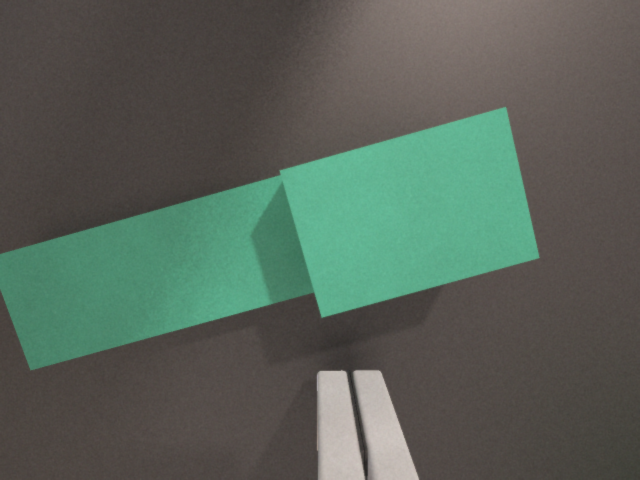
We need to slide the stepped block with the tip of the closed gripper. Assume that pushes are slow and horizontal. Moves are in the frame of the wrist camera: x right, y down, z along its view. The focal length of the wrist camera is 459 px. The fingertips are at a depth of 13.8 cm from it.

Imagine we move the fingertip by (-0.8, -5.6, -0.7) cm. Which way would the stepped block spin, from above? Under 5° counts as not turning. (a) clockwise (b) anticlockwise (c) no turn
b
